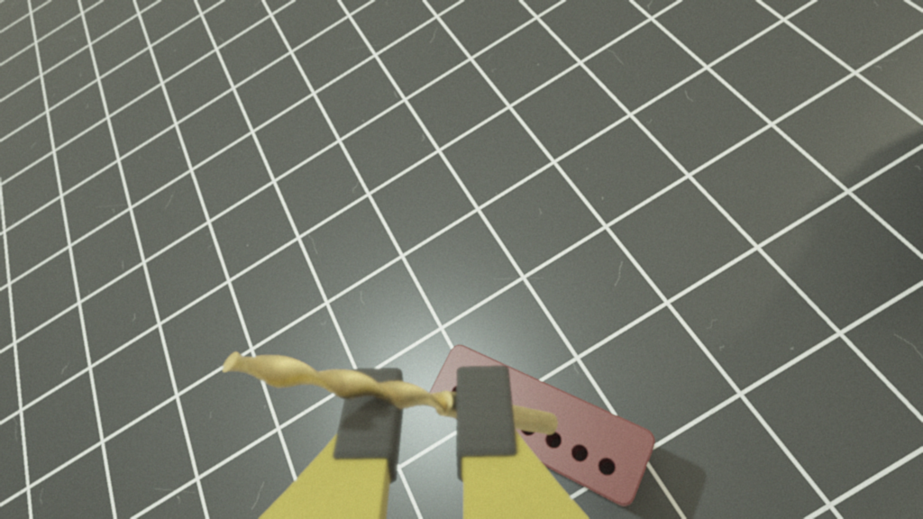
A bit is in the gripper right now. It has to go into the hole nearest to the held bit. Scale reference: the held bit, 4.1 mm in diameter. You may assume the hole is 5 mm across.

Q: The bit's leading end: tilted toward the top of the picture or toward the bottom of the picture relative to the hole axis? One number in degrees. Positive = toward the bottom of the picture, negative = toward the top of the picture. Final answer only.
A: 1

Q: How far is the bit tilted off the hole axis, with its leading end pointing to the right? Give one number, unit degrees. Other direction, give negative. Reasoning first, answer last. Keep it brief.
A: Leading end at [550, 423]
50 mm back along its center line: [330, 381]
If it were straight, that would be at [499, 363]
The difference has a component of 187.4 px to the left
At about 7.37 px/mm, that's 187.4 / 7.37 = 25.4 mm
Its tail end leans asin(25.4 / 50) = 31° that way, so its leading end points to the right
So: 31

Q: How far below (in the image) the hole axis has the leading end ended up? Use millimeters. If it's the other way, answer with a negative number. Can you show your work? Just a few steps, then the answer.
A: Leading end at [550, 423], hole at [579, 452]
Gap along the axis ≈ 70.1 mm
Pushed straight in, it lands at [577, 456]
Its miss has a component of 3.0 px toward the bottom of the picture
Scale that way ≈ 3.45 px/mm
Offset = 3.0 / 3.45 = 0.9 mm
So: 0.9

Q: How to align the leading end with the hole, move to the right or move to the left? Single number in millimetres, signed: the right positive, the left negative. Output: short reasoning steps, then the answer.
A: Leading end at [550, 423], hole at [579, 452]
Gap along the axis ≈ 70.1 mm
Pushed straight in, it lands at [577, 456]
Its miss has a component of 1.9 px to the left
Scale that way ≈ 3.31 px/mm
Offset = 1.9 / 3.31 = 0.6 mm
So: 0.6

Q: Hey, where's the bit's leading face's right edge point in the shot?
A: [557, 422]

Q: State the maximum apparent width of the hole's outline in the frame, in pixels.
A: 17

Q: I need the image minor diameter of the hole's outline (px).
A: 16

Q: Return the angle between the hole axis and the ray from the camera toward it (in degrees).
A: 6

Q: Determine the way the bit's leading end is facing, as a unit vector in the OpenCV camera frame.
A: [0.72, 0.30, 0.63]
